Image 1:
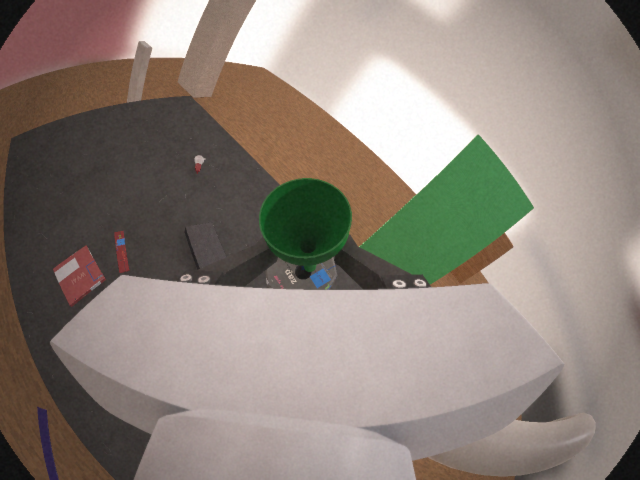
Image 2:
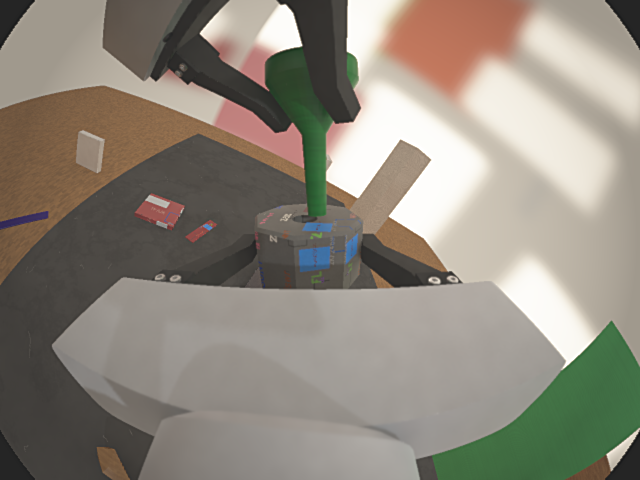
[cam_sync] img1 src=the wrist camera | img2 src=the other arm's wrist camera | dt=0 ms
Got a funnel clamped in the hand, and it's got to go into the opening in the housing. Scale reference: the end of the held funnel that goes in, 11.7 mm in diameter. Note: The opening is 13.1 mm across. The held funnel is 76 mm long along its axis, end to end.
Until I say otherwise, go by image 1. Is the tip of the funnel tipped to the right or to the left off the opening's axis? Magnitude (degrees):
right, 3 deg
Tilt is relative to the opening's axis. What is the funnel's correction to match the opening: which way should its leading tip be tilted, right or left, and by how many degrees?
Left, 3 degrees
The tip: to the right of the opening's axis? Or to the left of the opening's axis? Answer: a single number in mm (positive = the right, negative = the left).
5
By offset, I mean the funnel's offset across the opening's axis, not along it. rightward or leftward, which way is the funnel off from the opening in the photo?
rightward
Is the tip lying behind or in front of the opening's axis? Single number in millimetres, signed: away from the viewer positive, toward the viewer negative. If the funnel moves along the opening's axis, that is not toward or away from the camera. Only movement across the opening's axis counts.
3
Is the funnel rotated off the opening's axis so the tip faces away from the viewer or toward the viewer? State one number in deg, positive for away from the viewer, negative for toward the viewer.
0
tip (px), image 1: (310, 266)
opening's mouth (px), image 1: (303, 271)
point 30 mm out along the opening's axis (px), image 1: (302, 257)
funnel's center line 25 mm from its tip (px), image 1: (308, 254)
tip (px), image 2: (317, 214)
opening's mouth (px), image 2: (304, 218)
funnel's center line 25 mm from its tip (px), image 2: (315, 164)
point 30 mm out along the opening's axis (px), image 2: (303, 159)
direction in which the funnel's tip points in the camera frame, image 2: [0.04, 0.93, 0.36]
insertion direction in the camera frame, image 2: [0.00, 0.92, 0.39]
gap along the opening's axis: 3 mm
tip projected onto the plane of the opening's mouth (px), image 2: (317, 219)
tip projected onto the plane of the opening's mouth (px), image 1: (310, 267)
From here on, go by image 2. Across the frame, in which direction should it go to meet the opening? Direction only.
left
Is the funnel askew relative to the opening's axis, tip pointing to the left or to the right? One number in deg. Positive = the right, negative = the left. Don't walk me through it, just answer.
2
